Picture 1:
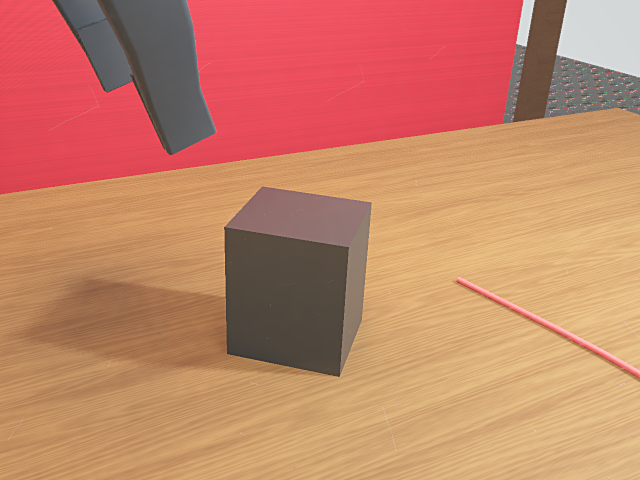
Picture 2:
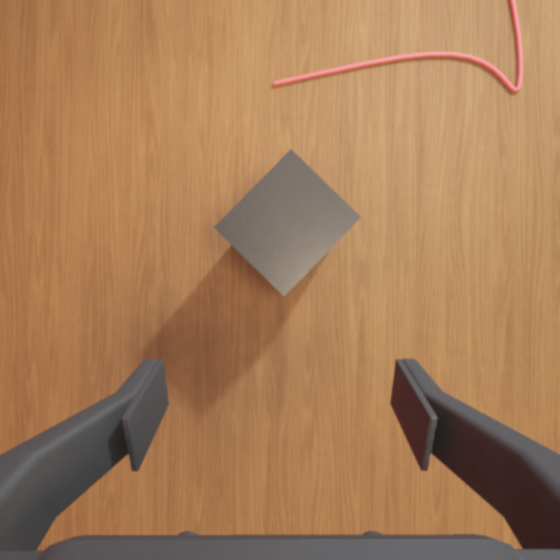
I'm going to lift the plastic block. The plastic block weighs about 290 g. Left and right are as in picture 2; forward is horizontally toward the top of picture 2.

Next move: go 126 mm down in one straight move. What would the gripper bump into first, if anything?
Nothing
